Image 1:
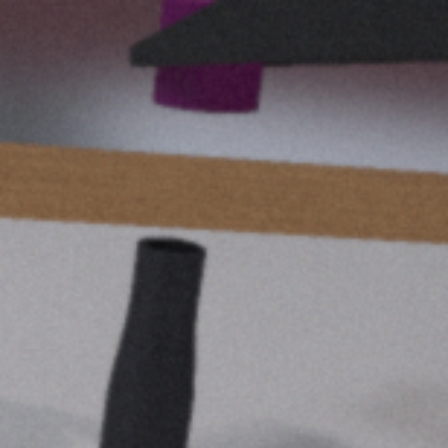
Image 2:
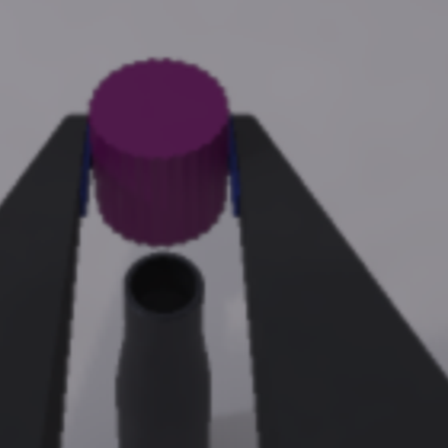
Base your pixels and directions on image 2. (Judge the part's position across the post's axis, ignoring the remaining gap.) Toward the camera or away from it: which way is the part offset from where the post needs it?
Toward
